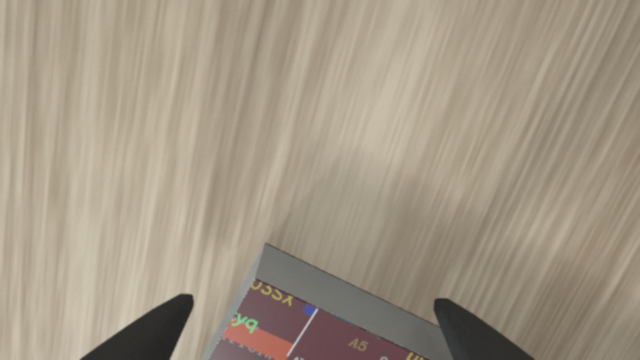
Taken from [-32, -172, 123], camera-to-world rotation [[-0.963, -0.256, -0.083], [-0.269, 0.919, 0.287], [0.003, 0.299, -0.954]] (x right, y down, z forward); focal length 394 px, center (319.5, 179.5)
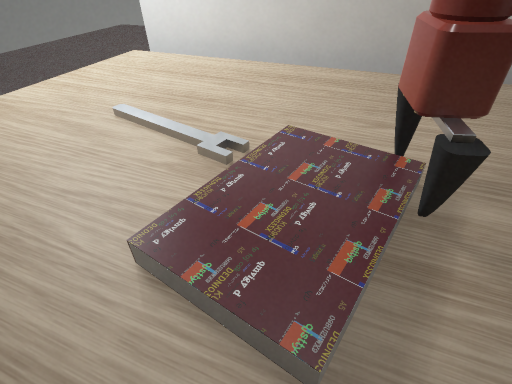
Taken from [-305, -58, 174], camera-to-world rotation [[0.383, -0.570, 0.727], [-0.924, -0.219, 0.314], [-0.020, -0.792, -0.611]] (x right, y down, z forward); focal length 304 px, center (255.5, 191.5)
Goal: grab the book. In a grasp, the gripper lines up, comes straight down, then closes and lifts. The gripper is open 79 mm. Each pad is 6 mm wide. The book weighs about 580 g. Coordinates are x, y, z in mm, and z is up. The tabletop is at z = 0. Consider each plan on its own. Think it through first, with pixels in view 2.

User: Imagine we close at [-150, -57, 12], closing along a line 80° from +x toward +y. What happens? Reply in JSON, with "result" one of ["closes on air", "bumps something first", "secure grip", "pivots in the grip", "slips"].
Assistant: Open fingertips: [293, 227] and [403, 273]
Their height above the table: 12 mm
Way in: a finger hits the book at [289, 216].
Answer: {"result": "bumps something first"}

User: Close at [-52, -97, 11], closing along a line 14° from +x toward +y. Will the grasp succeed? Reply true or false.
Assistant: Open fingertips: [420, 213] and [398, 160]
Their height above the table: 11 mm
Way in: clear.
The fingers overlap it by 13 mm from their tips.
They meet a corner or a slope.
That's too steep for friction to hold.
Answer: false
